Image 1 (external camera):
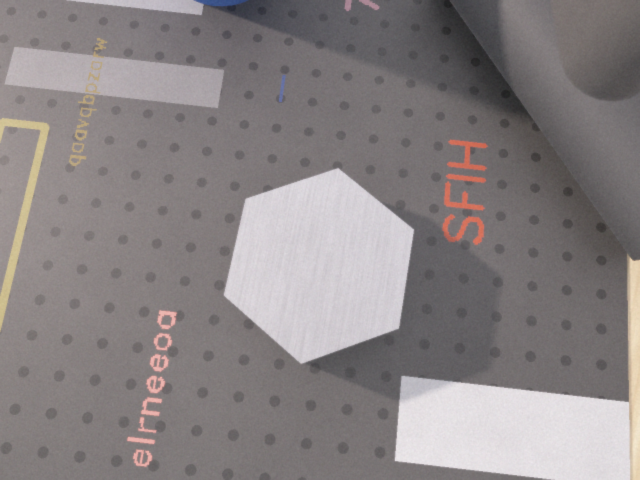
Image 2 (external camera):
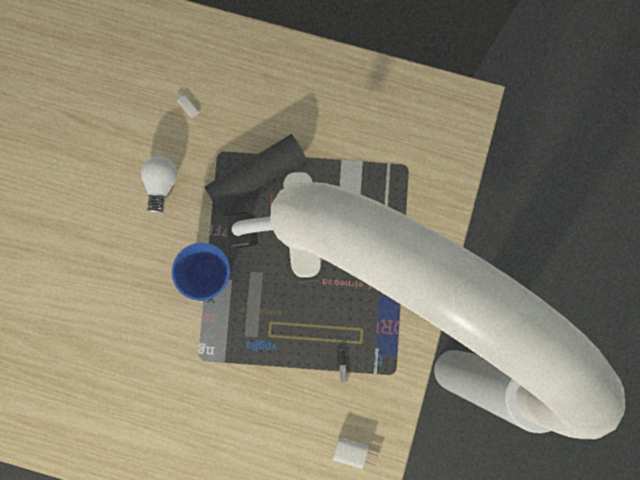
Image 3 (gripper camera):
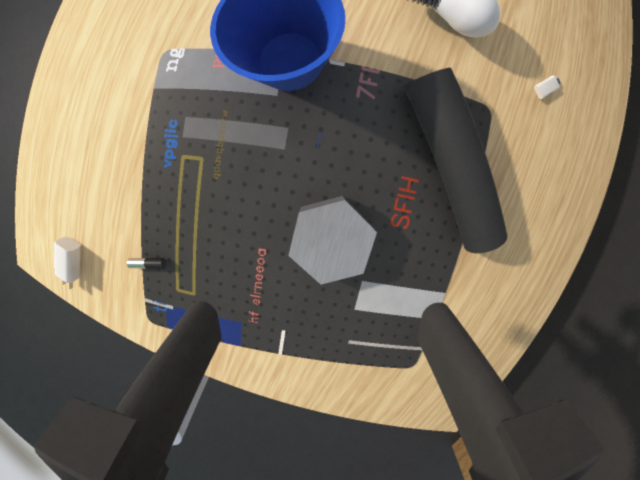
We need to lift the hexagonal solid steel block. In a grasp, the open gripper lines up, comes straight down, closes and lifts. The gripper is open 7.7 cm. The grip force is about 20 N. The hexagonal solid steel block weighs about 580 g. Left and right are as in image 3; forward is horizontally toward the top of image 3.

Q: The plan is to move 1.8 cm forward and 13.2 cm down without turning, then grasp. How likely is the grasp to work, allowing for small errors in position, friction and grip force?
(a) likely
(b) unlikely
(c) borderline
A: b

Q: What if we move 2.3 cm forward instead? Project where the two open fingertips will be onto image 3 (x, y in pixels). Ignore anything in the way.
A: (210, 270) and (428, 271)

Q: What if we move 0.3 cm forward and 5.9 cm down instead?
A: (251, 262) and (388, 263)
